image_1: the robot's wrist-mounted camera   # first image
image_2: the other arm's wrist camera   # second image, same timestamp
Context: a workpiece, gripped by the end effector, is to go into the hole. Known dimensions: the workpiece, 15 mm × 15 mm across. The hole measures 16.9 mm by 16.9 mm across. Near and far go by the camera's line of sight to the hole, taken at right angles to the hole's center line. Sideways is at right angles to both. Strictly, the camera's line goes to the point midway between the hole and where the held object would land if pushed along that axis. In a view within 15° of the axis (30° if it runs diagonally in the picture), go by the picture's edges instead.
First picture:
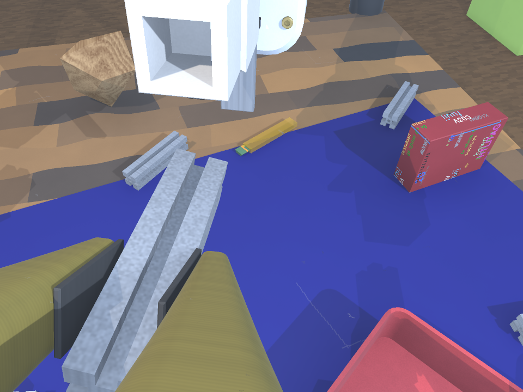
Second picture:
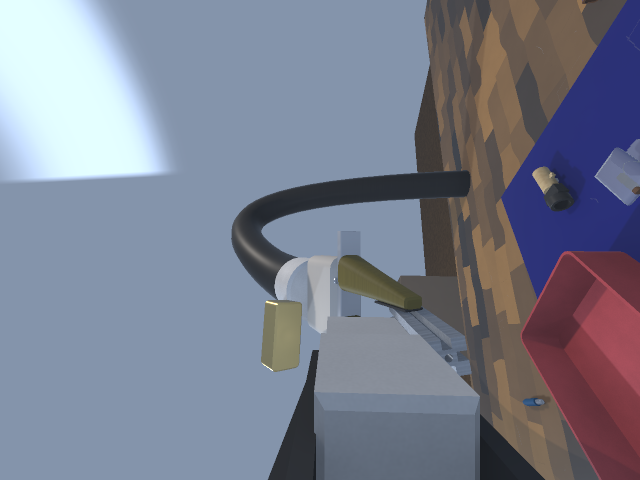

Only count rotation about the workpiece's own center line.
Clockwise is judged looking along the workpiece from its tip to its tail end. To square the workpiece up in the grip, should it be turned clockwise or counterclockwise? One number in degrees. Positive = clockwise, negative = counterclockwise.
10

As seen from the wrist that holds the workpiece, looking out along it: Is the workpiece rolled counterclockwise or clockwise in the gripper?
clockwise

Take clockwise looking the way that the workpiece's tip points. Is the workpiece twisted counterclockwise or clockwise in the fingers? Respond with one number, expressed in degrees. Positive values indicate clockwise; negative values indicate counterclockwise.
10
